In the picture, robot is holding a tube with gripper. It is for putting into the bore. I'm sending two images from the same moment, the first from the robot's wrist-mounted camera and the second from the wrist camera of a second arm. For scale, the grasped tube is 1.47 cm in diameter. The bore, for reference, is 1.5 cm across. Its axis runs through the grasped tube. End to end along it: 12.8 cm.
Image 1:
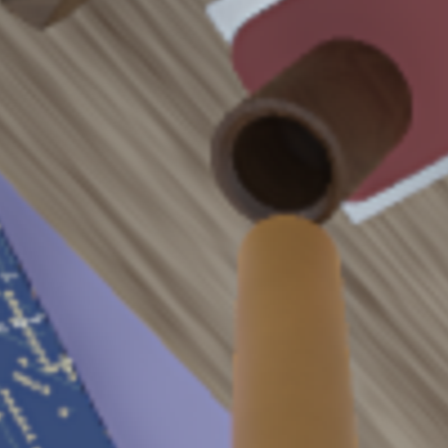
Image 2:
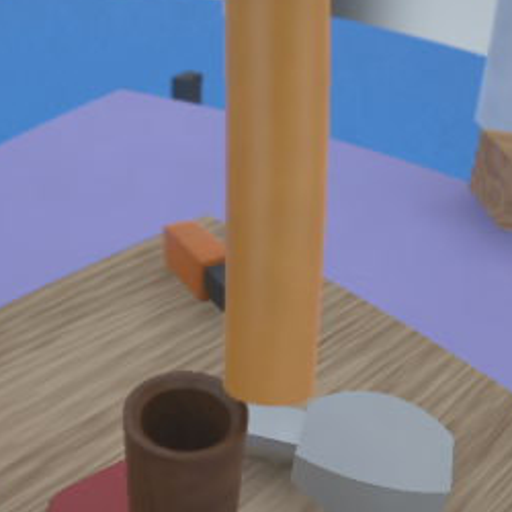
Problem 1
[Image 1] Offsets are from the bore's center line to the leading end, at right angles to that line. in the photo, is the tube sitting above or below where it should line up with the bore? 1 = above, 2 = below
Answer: 2

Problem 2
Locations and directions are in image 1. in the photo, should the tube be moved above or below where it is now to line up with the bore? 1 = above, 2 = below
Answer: 1

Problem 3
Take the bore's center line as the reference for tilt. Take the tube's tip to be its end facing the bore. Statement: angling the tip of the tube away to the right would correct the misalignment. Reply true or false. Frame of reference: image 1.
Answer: true

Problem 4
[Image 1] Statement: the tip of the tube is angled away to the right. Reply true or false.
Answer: false
